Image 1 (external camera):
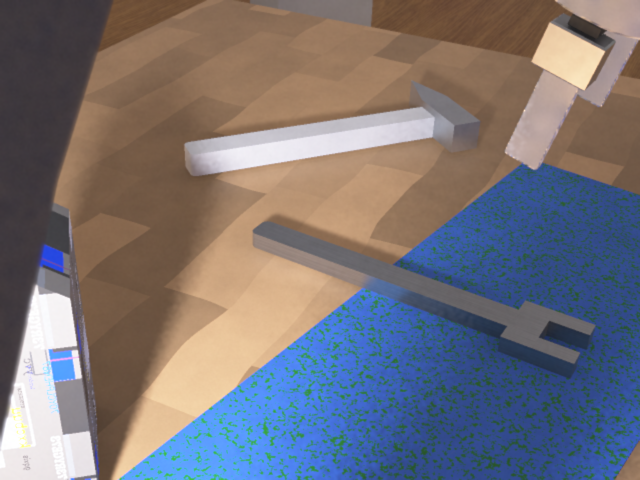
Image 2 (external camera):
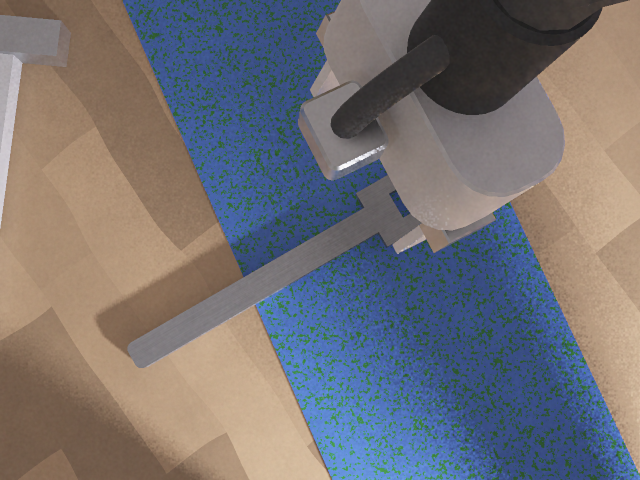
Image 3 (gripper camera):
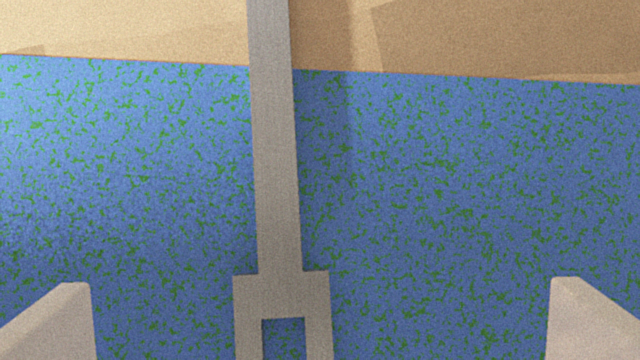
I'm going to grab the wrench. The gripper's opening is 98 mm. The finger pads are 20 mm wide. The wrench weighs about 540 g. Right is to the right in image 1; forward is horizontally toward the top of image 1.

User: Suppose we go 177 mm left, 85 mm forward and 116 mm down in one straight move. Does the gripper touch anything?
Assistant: No
